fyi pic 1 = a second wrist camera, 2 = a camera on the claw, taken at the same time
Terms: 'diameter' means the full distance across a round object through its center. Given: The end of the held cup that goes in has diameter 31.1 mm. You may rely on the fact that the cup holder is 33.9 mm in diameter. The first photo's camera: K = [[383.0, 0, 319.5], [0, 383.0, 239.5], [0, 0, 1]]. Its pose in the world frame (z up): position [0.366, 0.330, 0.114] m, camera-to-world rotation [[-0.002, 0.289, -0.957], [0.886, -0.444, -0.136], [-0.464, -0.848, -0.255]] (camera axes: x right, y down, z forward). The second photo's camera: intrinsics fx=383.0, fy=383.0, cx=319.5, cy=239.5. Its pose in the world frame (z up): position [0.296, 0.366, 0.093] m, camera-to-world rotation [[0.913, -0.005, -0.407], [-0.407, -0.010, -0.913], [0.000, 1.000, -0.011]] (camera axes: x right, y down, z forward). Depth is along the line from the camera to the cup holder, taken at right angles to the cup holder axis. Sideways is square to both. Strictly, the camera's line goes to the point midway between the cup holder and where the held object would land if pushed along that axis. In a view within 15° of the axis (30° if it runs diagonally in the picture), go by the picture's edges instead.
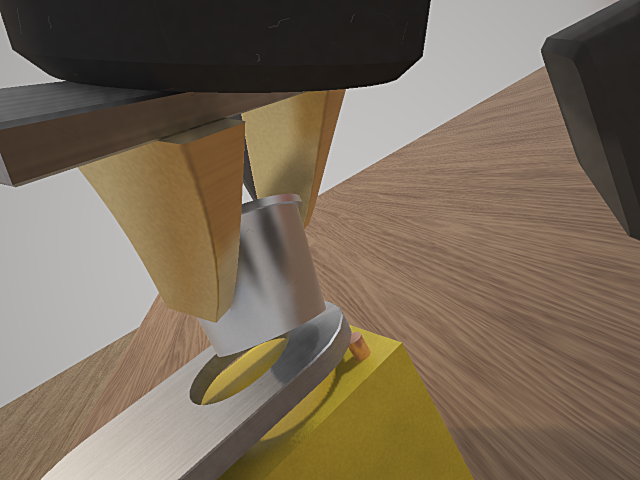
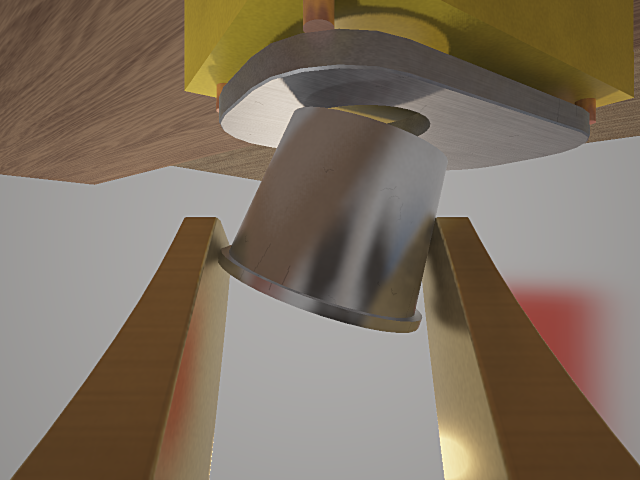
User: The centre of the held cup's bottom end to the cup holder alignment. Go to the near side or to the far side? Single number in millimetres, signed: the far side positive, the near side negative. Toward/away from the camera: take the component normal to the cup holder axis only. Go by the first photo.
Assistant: 14.1
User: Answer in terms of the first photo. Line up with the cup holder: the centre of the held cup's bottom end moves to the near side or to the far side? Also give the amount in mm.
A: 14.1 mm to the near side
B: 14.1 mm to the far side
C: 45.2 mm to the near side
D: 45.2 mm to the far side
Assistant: B
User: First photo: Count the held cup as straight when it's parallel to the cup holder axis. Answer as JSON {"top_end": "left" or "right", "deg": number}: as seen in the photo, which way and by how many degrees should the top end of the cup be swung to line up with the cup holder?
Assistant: {"top_end": "left", "deg": 11}
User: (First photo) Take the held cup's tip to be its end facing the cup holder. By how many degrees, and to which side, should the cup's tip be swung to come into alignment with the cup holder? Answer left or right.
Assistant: 11 degrees, right
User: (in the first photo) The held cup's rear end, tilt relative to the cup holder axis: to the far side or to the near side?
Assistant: Far side
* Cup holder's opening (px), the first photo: (240, 360)
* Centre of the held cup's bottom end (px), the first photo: (273, 330)
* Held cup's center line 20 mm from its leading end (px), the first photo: (245, 262)
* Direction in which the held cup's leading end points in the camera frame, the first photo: [0.39, 0.92, -0.06]
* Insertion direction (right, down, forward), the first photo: [0.46, 0.85, 0.26]
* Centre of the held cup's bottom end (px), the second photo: (368, 140)
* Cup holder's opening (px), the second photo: (358, 130)
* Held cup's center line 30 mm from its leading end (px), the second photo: (320, 283)
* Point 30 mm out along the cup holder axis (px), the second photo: (358, 252)
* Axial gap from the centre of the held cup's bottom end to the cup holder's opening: 7.6 mm
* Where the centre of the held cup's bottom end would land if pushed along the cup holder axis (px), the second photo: (368, 101)
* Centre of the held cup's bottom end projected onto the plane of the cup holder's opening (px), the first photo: (286, 352)
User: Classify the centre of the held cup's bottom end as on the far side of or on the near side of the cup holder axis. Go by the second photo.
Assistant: Near side
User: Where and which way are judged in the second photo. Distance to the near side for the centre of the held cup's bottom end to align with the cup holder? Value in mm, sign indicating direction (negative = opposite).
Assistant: -18.4
